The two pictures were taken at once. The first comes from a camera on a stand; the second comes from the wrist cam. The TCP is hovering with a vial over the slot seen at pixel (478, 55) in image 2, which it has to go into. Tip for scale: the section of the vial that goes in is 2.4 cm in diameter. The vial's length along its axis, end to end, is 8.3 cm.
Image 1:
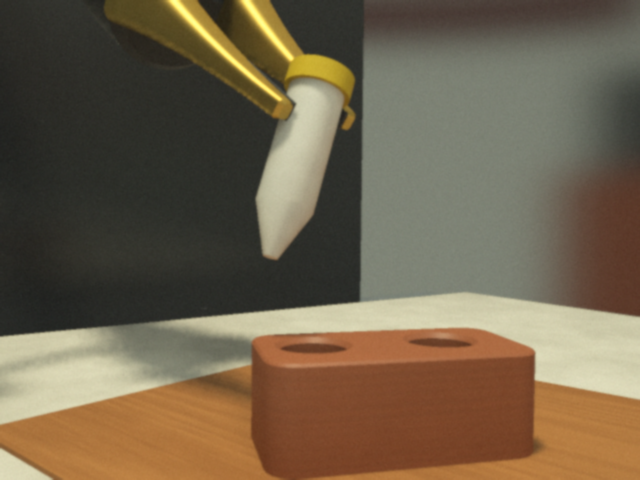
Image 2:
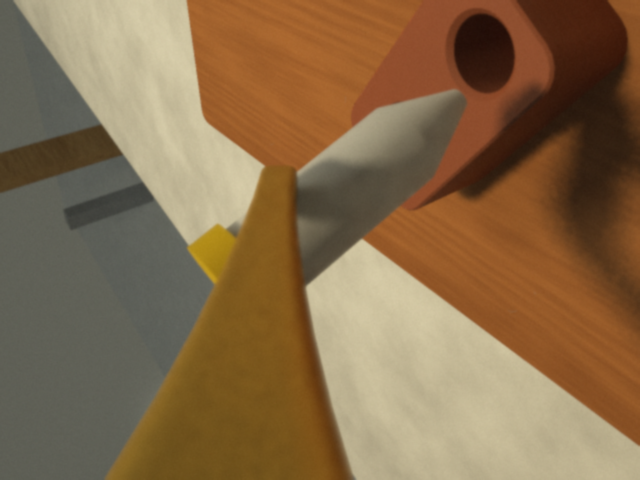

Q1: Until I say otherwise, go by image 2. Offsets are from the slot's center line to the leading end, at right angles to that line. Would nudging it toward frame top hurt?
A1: No

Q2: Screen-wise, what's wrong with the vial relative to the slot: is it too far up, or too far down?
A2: It's too far down on the screen.

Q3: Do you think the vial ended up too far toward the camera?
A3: Yes

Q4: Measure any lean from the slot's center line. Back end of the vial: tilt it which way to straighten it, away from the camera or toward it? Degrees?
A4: Toward the camera, 12°

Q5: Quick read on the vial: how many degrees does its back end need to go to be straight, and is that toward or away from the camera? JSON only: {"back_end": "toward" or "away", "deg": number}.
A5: {"back_end": "toward", "deg": 12}

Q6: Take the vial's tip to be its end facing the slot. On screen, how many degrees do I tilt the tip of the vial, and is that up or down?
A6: 18°, down

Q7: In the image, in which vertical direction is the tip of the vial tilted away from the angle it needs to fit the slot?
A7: Up
